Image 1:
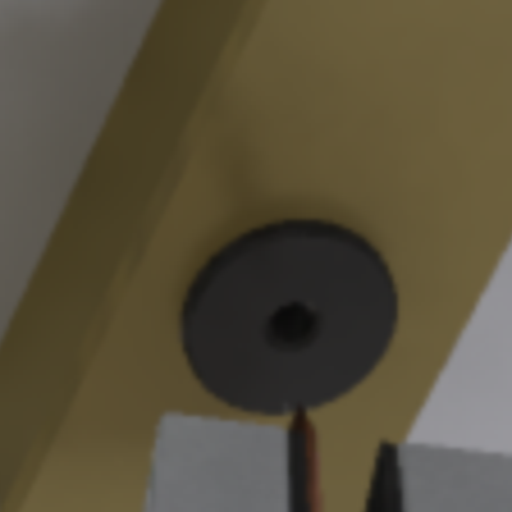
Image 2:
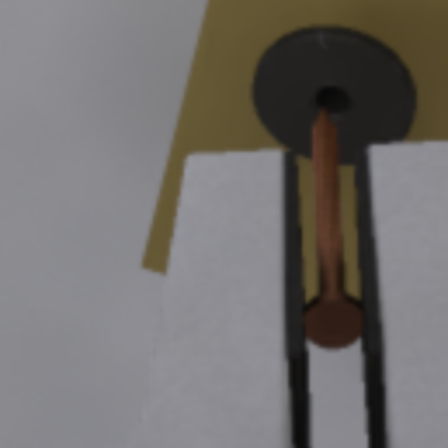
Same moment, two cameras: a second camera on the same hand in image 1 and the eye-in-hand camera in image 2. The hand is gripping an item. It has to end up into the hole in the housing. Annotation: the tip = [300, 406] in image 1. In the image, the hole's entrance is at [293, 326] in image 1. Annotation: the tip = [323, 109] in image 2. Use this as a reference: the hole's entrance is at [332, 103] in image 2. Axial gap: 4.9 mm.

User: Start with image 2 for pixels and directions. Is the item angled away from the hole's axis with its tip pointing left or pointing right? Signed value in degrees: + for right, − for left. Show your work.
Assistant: Tip at [323, 109]
20 mm back along its center line: [330, 260]
If it were straight, that would be at [285, 266]
The difference has a component of 42.8 px right
At about 12.31 px/mm, that's 42.8 / 12.31 = 3.5 mm
Its tail end leans asin(3.5 / 20) = 10° that way, so its tip points left
Answer: -10
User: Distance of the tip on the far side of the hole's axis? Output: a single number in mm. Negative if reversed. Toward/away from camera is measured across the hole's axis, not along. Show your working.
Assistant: Image 2: tip at [323, 109], hole at [332, 103]
Image 1: tip at [300, 406], hole at [293, 326]
Let g be the gap along the axis, d the offset away from image 2's camera, and s the offset to the right in image 2
s ≈ -0.7 mm
In image 2 it looks 0.7 mm out along the axis: 0.64 g + 0.77 d = 0.7
In image 1 it looks 5.3 mm out along the axis: 0.6 g - 0.61 d - 0.51 s = 5.3
Solving: g = 5.0 mm, d = -3.2 mm
Answer: -3.2
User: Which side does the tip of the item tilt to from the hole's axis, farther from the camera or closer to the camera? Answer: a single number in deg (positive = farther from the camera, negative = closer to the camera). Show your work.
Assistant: Tip at [323, 109]
20 mm back along its center line: [330, 260]
If it were straight, that would be at [285, 266]
The difference has a component of 14.3 px closer to the camera
At about 9.16 px/mm, that's 14.3 / 9.16 = 1.6 mm
Its tail end leans asin(1.6 / 20) = 5° that way, so its tip points farther from the camera
Answer: 5
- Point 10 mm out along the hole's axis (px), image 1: [325, 412]
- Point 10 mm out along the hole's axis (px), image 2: [315, 174]
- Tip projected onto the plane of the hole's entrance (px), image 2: [331, 75]
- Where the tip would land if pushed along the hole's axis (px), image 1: [285, 365]
